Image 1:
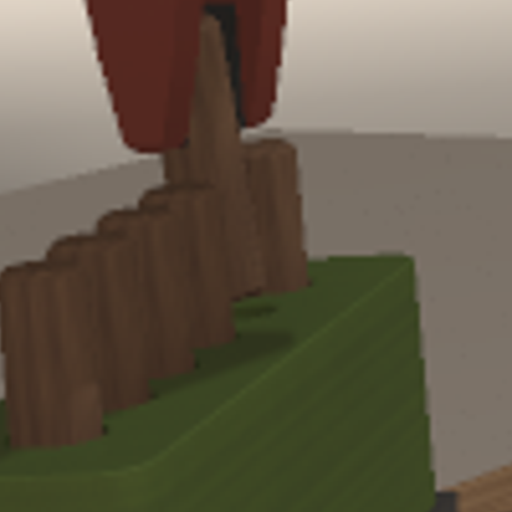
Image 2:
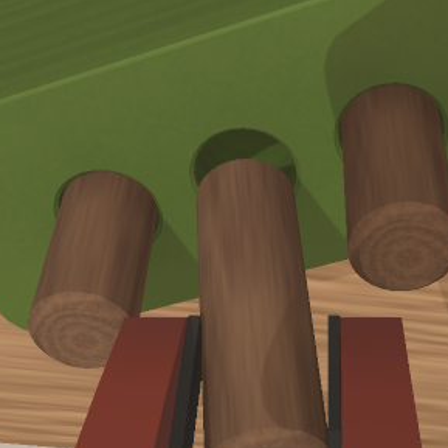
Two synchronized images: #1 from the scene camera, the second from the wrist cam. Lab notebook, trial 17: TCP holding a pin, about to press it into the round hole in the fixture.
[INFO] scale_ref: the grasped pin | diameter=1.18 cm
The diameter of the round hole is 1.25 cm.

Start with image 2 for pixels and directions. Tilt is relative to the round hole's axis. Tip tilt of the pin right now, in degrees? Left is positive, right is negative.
+6°
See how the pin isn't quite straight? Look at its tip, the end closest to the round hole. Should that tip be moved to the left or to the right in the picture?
Right
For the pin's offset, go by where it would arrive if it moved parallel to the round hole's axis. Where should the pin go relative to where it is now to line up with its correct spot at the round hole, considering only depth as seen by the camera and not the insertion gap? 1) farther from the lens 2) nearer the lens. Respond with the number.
2
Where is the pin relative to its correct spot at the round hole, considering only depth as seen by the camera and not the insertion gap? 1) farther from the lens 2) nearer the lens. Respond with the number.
1
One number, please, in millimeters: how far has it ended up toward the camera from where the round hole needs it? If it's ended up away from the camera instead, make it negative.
-1 mm
